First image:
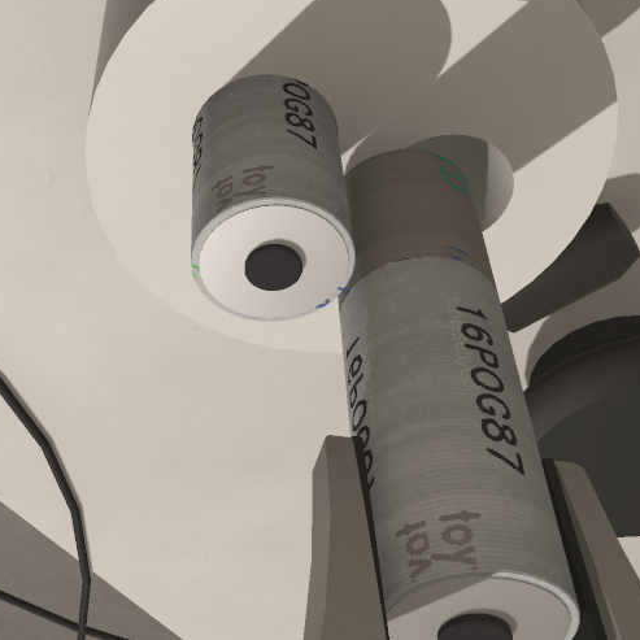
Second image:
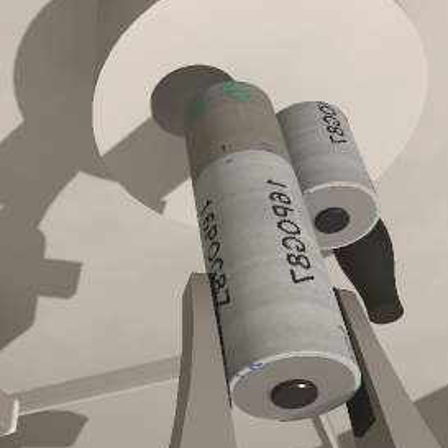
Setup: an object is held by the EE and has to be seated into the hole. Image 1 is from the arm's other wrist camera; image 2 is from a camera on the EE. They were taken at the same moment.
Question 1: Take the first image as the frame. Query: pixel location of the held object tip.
(400, 205)
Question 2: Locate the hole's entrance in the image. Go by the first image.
(443, 192)
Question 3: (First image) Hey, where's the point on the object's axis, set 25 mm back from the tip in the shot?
(420, 321)
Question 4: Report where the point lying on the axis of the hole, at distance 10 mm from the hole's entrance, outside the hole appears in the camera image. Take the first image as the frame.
(454, 234)
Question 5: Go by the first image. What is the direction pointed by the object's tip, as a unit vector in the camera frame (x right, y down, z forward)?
[0.03, -0.67, 0.74]
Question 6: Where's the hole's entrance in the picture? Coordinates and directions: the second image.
(195, 103)
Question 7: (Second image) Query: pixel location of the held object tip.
(227, 117)
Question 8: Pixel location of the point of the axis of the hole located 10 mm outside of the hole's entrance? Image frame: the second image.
(198, 129)
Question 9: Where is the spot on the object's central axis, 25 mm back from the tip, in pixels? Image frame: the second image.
(245, 191)
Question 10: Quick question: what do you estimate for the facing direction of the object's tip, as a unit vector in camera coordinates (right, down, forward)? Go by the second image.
[-0.03, -0.68, 0.73]
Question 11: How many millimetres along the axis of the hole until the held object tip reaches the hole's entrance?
4.4 mm
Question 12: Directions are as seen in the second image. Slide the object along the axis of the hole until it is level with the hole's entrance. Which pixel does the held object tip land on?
(225, 106)
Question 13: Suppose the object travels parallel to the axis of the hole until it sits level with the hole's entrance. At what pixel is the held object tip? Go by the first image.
(396, 188)
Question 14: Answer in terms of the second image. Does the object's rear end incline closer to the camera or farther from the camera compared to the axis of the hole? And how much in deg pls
1 degree farther
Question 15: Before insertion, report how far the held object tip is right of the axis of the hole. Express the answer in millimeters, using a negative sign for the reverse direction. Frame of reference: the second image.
6.8
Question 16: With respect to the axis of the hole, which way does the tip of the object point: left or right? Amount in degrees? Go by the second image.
1 degree left
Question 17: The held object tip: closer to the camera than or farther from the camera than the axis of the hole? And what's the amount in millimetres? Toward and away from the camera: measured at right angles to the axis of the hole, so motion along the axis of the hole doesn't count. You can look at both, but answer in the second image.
2.5 mm farther
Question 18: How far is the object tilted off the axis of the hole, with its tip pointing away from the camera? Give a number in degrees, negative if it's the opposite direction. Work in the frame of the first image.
1
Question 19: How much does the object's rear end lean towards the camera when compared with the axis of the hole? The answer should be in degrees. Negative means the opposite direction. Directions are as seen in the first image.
1
